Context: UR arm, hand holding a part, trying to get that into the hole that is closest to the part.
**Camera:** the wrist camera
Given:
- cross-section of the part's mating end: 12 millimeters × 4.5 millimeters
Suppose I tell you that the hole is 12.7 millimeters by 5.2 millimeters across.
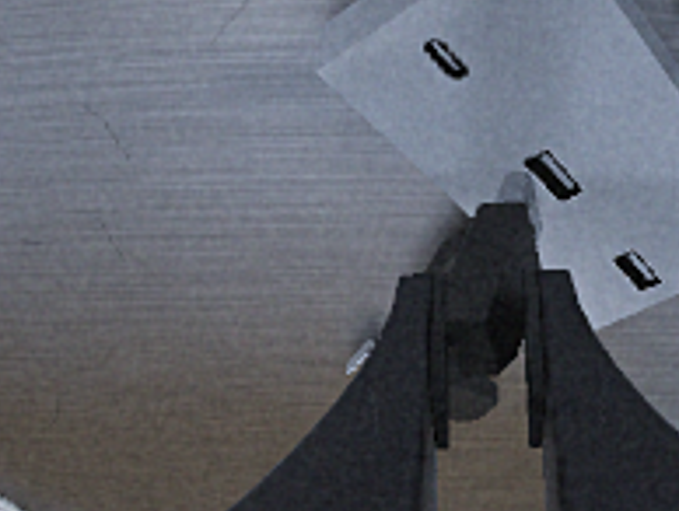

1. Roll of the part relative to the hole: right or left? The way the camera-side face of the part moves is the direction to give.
Right
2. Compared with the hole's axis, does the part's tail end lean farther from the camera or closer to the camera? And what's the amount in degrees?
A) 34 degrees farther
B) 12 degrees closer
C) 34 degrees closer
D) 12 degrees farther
B
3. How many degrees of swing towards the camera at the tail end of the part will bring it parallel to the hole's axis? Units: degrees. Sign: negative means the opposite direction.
-12
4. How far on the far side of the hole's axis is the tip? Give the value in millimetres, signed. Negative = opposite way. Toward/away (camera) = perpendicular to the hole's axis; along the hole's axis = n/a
-0.9
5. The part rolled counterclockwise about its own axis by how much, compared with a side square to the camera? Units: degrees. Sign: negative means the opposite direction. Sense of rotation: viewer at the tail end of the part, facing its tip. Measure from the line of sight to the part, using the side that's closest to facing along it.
28
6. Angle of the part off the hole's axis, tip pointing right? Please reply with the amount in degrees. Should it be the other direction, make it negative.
13
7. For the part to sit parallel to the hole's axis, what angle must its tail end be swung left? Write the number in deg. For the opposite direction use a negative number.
-13
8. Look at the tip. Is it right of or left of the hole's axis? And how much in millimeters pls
Left, 5.7 mm
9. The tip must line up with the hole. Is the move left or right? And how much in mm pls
Right, 5.7 mm
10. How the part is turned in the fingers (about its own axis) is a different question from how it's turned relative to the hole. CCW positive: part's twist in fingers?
+12°
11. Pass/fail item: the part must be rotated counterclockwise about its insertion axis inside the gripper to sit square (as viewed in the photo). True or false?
False
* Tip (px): (524, 200)
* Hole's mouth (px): (554, 176)
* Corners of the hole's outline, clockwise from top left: (522, 162), (547, 148), (584, 191), (560, 203)
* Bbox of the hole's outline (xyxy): [522, 148, 584, 203]
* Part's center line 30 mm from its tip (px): (486, 307)
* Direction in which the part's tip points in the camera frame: [0.23, -0.65, 0.72]
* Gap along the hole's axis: 6.3 mm
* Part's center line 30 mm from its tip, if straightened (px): (535, 334)
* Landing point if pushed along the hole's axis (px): (522, 176)
